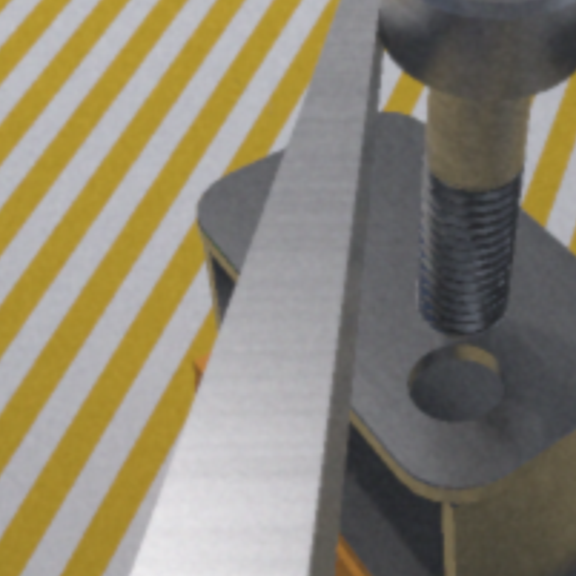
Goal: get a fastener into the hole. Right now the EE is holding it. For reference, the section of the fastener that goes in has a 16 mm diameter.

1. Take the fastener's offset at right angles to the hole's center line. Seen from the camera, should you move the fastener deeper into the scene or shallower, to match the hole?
Shallower

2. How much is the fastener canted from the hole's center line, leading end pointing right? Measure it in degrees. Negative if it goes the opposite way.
-4

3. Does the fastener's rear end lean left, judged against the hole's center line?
No

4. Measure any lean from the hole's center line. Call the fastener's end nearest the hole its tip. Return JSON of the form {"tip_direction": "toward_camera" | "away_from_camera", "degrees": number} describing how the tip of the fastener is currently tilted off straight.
{"tip_direction": "away_from_camera", "degrees": 5}

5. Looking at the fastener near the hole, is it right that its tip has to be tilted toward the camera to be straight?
Yes
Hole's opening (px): (456, 382)
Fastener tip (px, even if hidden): (461, 304)
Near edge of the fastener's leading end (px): (462, 339)
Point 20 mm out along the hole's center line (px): (454, 297)
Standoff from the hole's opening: 8 mm
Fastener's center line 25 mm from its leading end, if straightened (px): (458, 193)
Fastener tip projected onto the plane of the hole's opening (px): (462, 338)
